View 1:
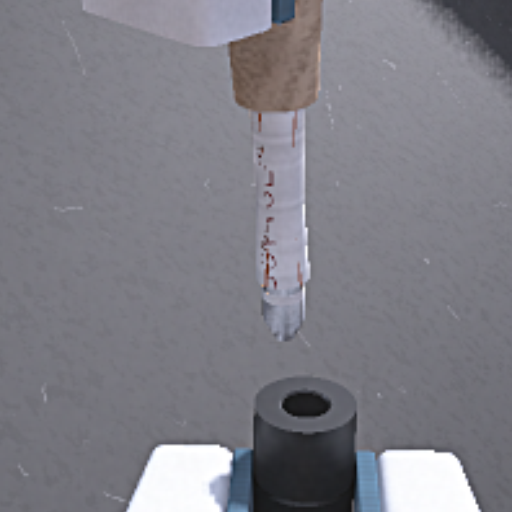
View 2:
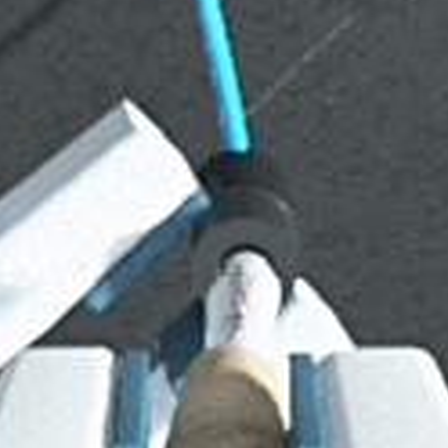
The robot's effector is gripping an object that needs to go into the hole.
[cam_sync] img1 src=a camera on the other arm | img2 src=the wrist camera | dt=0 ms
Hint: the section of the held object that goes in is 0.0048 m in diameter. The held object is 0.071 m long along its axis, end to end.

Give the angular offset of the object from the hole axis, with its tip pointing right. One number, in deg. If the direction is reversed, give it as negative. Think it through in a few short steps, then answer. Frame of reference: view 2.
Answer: Tip at (246, 265)
30 mm back along its center line: (232, 391)
If it were straight, that would be at (253, 392)
The difference has a component of 21.2 px left
At about 11.19 px/mm, that's 21.2 / 11.19 = 1.9 mm
Its tail end leans asin(1.9 / 30) = 4° that way, so its tip points right
Answer: 4
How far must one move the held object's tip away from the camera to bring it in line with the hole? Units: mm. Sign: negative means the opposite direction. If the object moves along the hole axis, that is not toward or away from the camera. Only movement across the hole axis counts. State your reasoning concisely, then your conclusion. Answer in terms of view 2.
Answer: View 2: tip at (246, 265), hole at (245, 269)
View 1: tip at (284, 335), hole at (305, 403)
Let g be the gap along the axis, d the offset away from view 2's camera, and s the offset to the right in view 2
s ≈ 0.2 mm
In view 2 it looks -0.4 mm out along the axis: 0.38 g + 0.93 d = -0.4
In view 1 it looks 7.6 mm out along the axis: 0.84 g - 0.34 d + 0.42 s = 7.6
Solving: g = 7.5 mm, d = -3.5 mm
Answer: 3.5
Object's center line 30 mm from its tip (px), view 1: (276, 94)
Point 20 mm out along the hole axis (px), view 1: (309, 246)
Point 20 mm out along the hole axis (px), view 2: (249, 347)
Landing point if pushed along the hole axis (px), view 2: (245, 239)
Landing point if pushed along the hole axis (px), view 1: (283, 391)
